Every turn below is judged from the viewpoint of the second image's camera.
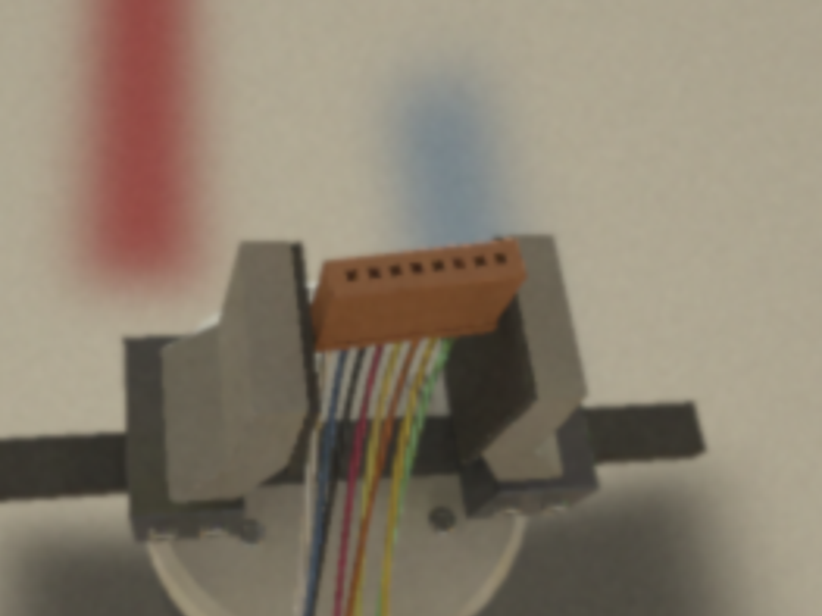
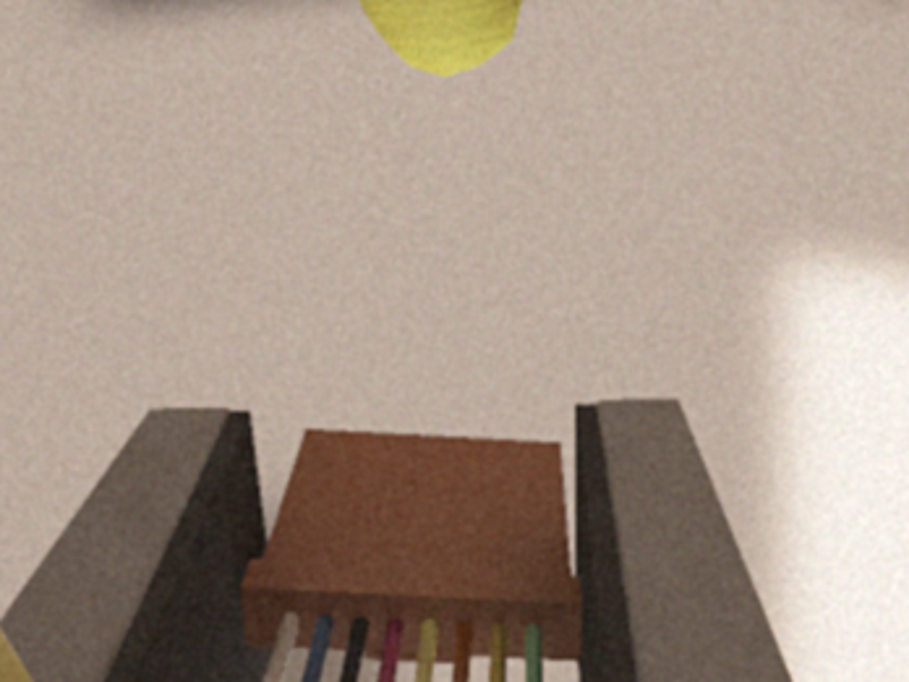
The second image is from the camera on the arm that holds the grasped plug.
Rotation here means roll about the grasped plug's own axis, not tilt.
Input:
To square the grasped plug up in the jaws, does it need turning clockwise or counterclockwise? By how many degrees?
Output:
counterclockwise, 5°
